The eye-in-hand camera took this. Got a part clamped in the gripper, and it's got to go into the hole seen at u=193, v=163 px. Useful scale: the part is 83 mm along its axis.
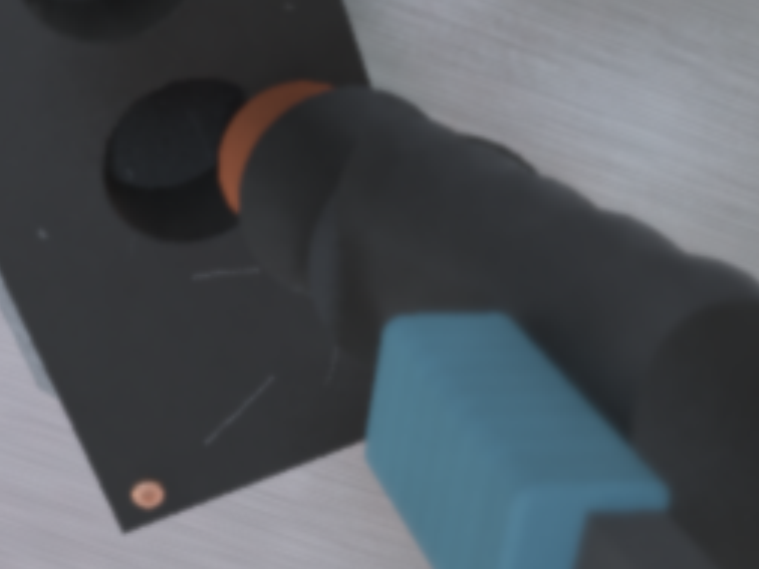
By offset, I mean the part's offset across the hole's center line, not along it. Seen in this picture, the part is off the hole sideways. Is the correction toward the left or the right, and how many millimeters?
Toward the left, 11.8 mm

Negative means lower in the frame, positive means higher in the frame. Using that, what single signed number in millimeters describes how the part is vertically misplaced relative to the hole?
+1.1 mm

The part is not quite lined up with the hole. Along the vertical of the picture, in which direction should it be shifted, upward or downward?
Downward

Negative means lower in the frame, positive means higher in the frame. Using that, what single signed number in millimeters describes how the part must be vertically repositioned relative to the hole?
-1.1 mm

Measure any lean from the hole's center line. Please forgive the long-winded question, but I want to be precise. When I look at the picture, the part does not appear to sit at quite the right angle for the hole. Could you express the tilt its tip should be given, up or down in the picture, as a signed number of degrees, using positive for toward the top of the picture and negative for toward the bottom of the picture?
+10°
